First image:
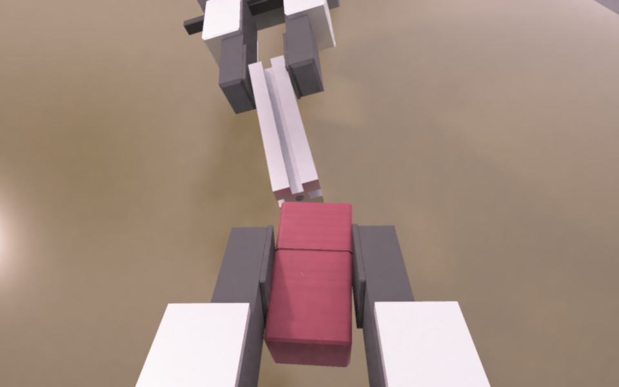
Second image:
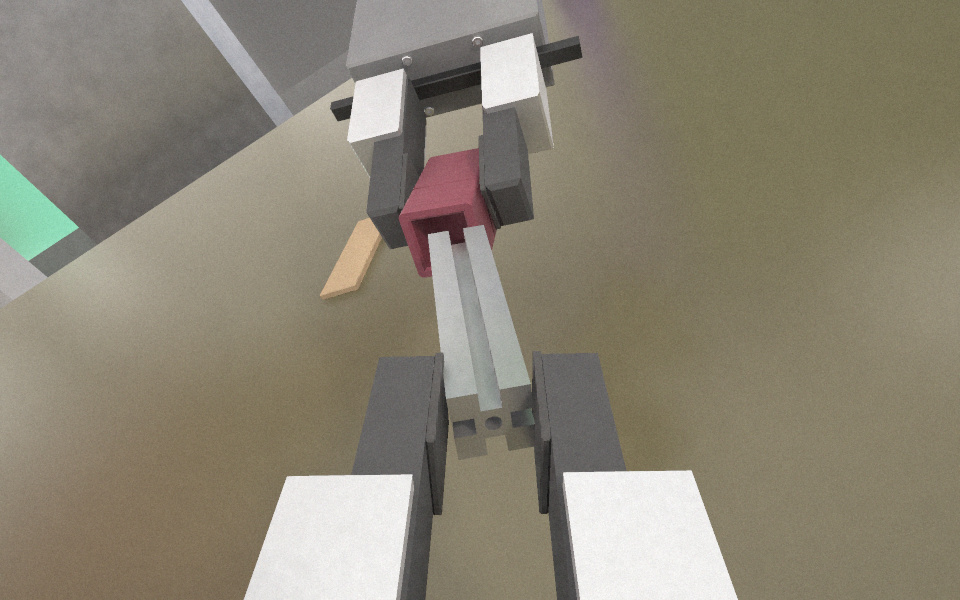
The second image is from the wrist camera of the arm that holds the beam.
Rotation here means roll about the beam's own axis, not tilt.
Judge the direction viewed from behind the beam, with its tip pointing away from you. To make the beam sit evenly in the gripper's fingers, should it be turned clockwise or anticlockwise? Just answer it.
clockwise
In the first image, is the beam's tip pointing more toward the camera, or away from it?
toward
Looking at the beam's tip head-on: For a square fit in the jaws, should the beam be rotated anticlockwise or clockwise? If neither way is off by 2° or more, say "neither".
anticlockwise
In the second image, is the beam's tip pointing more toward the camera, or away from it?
away
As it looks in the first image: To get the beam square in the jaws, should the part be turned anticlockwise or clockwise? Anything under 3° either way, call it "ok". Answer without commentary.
anticlockwise
